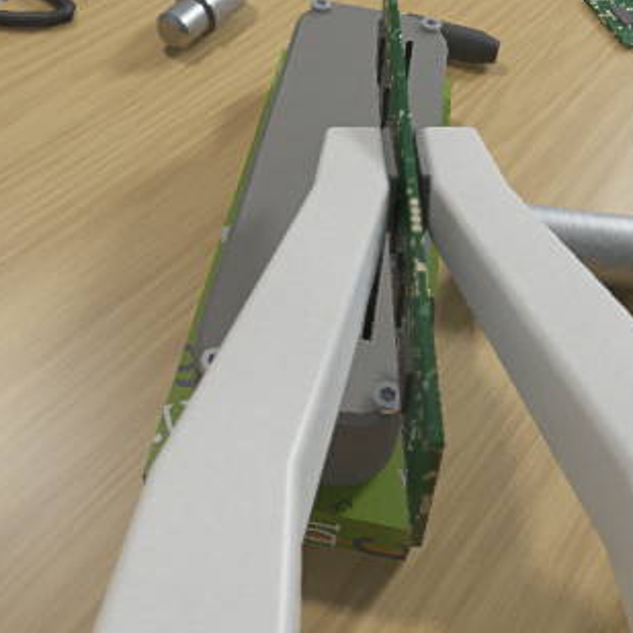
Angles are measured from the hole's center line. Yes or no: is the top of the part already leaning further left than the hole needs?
yes
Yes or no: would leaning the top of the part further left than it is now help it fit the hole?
no
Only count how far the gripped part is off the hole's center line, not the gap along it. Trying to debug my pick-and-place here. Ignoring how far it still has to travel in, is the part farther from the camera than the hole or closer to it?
Closer
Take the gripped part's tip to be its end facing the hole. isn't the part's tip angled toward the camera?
no
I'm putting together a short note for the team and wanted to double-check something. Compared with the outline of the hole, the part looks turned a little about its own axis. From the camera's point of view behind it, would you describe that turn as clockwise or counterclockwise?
Counterclockwise
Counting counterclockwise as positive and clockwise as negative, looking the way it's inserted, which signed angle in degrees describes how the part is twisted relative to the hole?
9°
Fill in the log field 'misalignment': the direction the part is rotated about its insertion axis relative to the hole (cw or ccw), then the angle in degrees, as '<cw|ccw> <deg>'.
ccw 9
